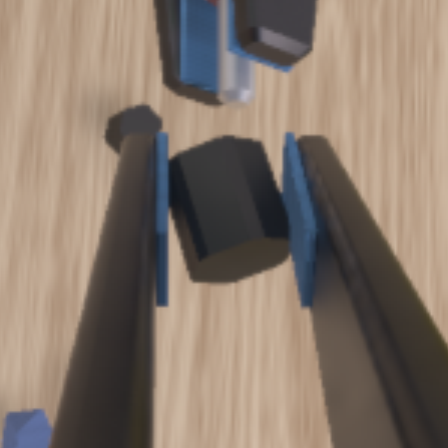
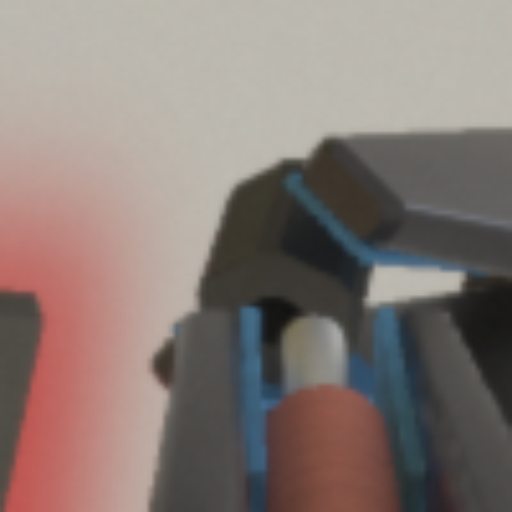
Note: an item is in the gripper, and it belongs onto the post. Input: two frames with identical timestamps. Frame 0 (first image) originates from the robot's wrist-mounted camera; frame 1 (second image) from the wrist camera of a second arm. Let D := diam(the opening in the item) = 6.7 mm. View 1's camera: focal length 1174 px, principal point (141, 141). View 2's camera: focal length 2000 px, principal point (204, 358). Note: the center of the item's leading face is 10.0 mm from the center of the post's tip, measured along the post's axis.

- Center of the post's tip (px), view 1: (236, 104)
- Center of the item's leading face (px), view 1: (211, 161)
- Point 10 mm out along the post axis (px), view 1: (237, 158)
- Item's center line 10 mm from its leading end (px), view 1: (228, 214)
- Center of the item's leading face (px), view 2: (275, 321)
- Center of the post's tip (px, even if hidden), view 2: (312, 338)
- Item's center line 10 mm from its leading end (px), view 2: (290, 268)
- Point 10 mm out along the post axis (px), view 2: (307, 298)
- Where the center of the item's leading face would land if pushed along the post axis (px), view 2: (278, 362)
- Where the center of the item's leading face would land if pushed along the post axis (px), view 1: (211, 107)
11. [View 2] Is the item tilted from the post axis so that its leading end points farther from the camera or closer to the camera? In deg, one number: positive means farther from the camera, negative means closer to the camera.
11
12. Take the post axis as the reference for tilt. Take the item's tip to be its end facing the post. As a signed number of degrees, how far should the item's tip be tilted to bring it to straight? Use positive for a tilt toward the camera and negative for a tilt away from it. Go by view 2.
+11°
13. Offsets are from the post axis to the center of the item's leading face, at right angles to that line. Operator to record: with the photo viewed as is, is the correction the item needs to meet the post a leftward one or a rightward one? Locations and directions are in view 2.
Rightward
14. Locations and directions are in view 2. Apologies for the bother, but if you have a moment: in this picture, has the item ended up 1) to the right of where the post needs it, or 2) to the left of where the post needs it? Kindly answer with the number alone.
2
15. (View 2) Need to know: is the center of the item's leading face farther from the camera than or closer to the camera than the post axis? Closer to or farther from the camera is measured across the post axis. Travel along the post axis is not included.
Farther
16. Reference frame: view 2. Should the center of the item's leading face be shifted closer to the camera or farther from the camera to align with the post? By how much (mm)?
2.4 mm closer
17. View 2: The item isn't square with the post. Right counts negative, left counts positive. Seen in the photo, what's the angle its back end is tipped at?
-12°
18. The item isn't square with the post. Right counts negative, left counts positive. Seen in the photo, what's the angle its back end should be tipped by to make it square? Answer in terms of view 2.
12°
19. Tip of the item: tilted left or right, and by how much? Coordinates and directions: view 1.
Left by 16°
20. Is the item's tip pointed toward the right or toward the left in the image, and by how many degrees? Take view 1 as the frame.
Toward the left, 16°
